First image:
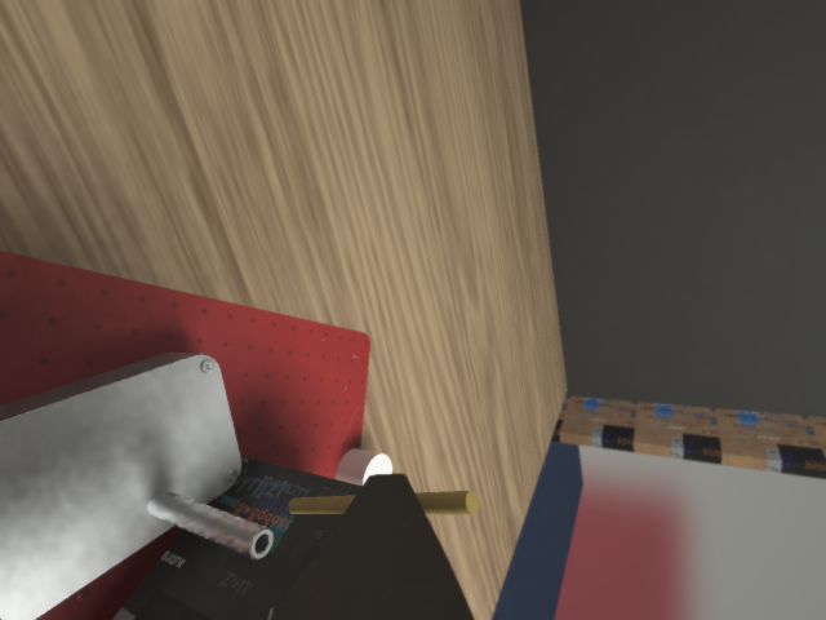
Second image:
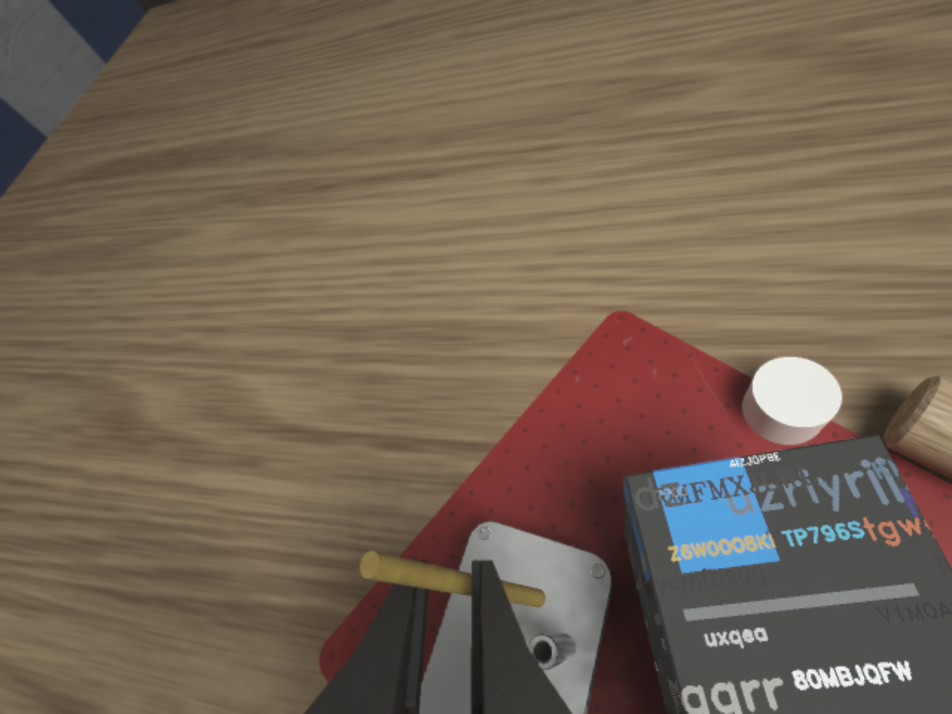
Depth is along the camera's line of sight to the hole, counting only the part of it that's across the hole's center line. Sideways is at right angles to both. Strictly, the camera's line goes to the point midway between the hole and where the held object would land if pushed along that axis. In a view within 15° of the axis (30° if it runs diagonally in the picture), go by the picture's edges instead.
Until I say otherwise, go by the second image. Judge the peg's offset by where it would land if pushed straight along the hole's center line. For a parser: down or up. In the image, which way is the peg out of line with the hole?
up
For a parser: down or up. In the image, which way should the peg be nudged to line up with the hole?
down
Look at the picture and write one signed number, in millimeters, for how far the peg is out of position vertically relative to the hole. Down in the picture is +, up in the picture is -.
-12 mm
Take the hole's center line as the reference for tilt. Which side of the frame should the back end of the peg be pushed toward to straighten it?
Right
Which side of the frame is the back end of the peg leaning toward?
Left
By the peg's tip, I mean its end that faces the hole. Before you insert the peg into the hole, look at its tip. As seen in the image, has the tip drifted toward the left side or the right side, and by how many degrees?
The right side, 18 degrees
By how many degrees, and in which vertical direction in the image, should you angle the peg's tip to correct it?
2° up
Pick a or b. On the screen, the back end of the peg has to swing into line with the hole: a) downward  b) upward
a
